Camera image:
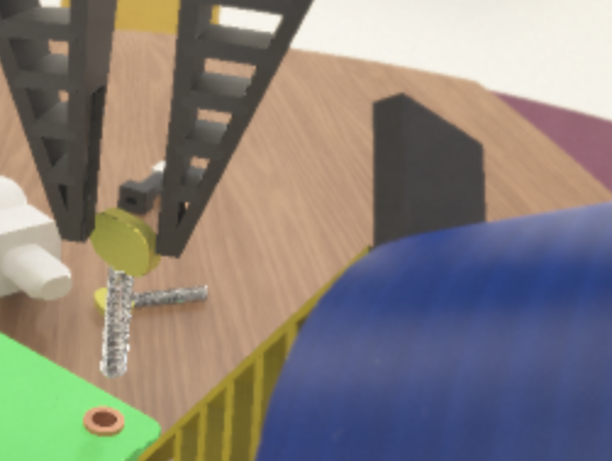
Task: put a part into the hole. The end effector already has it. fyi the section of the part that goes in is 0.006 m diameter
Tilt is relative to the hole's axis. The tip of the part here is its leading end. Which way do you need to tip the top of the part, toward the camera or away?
away
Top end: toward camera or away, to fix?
away
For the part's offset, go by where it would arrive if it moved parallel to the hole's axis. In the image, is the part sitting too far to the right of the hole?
Yes
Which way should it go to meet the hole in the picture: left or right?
Left
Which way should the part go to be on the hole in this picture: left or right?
left
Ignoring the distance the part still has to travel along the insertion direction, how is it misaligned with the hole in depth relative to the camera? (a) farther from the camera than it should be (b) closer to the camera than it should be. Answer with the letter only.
a
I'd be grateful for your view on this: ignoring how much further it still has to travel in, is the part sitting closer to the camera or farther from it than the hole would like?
farther
